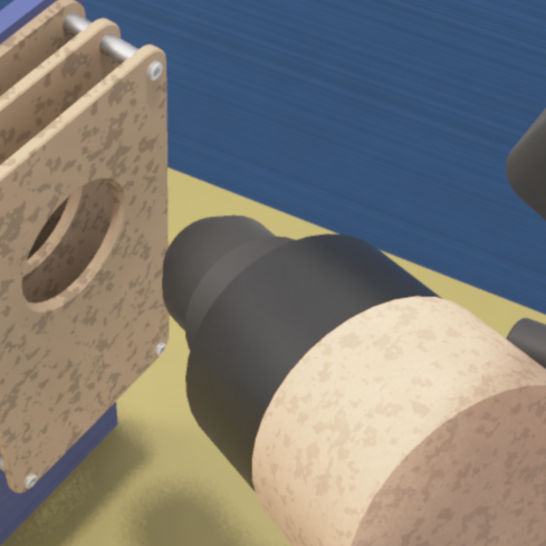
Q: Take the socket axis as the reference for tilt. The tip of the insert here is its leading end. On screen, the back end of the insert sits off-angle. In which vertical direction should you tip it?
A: Up
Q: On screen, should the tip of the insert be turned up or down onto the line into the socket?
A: down
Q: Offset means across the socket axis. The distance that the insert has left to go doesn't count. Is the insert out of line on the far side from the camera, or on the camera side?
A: On the far side from the camera, 15.2 mm.
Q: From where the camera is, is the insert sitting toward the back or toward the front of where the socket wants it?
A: back
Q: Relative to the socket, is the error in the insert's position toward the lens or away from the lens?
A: Away from the lens
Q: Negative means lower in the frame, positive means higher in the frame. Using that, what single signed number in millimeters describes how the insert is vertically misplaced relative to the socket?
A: +14.5 mm
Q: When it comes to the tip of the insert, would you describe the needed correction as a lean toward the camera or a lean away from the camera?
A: Toward
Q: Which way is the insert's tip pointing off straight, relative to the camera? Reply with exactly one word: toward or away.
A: away
